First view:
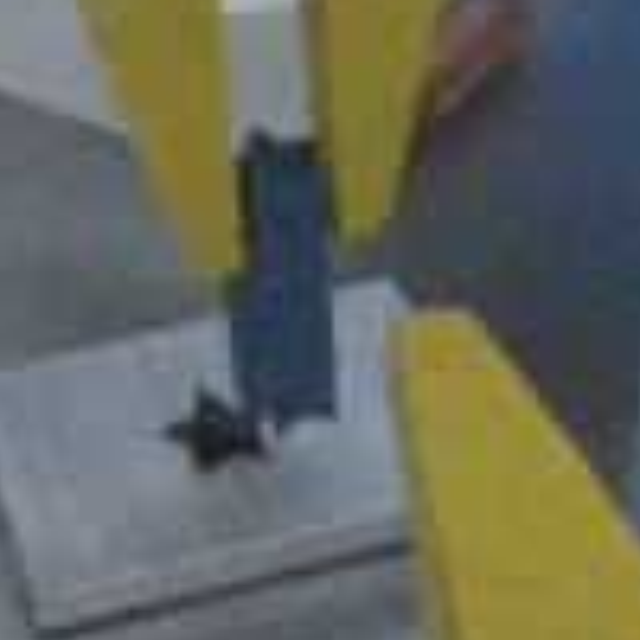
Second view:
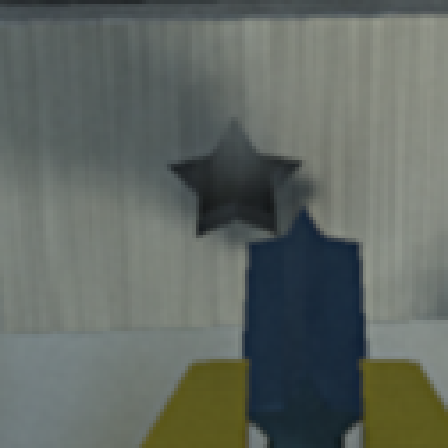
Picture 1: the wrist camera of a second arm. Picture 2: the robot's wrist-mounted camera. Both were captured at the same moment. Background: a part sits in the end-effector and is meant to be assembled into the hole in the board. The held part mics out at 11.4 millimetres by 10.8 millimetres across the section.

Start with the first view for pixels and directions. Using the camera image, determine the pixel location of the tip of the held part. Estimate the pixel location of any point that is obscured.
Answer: (292, 401)
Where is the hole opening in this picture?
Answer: (220, 432)
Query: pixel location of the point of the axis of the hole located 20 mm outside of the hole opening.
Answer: (217, 298)
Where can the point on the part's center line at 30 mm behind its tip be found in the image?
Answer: (273, 192)
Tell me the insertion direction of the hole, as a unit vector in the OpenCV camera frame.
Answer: [0.04, 0.73, 0.68]
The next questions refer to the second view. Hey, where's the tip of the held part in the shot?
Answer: (304, 257)
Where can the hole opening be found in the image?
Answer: (235, 184)
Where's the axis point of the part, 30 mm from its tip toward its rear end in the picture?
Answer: (304, 406)
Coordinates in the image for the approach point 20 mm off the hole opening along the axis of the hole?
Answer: (243, 268)
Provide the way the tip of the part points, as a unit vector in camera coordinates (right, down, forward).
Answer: [-0.01, -0.49, 0.87]
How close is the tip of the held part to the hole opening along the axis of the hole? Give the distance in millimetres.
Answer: 7.4 mm
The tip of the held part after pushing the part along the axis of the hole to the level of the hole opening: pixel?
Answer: (299, 226)
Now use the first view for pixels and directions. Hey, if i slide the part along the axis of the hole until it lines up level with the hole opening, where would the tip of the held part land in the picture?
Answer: (292, 449)
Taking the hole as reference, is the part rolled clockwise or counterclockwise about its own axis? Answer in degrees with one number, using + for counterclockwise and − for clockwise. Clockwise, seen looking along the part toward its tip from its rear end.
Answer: 0.0
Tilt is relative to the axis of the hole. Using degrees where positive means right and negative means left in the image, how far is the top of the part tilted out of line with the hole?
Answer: -3.5°
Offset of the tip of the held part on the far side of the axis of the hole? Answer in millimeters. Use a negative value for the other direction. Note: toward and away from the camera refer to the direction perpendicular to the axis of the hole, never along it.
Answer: -2.8
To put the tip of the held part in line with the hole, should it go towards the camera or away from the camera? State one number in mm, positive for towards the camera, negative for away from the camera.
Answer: -2.8
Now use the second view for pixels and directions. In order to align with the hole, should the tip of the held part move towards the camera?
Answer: Yes
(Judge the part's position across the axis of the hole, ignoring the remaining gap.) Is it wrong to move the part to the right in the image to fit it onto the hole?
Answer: Yes
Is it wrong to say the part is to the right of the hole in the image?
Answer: No
